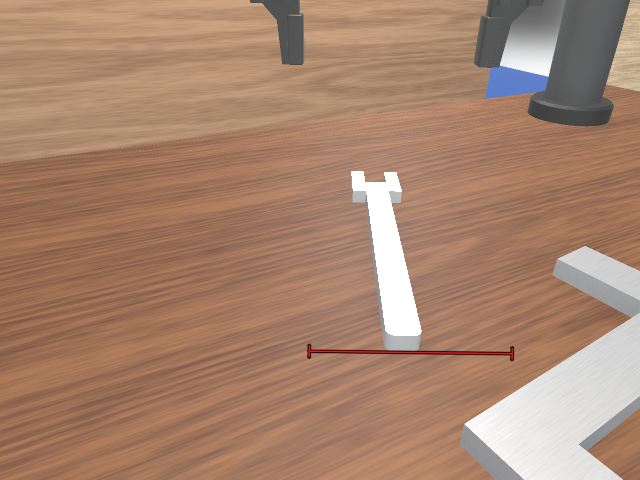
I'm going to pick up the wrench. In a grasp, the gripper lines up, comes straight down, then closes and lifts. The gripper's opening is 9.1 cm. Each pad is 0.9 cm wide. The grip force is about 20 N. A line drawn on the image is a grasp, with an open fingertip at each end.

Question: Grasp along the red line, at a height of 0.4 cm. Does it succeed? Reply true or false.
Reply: false
